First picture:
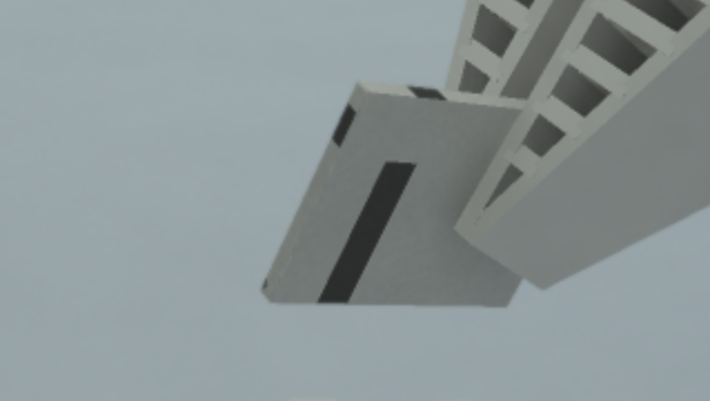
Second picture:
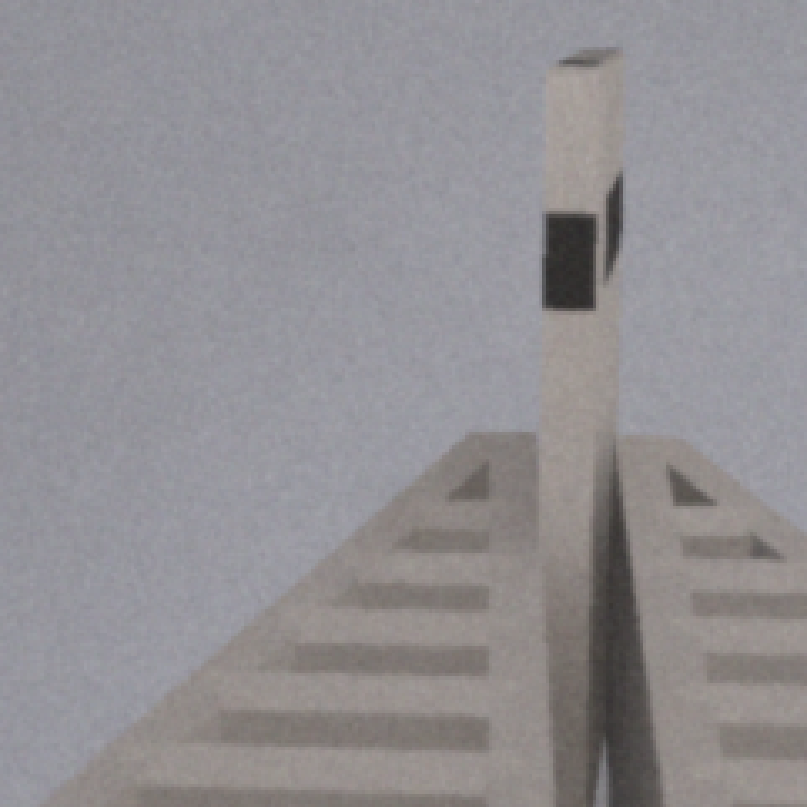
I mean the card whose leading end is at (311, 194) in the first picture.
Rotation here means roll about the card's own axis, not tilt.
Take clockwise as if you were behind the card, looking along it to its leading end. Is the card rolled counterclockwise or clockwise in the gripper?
Counterclockwise

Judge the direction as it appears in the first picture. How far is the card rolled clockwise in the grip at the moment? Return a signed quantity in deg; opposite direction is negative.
+6
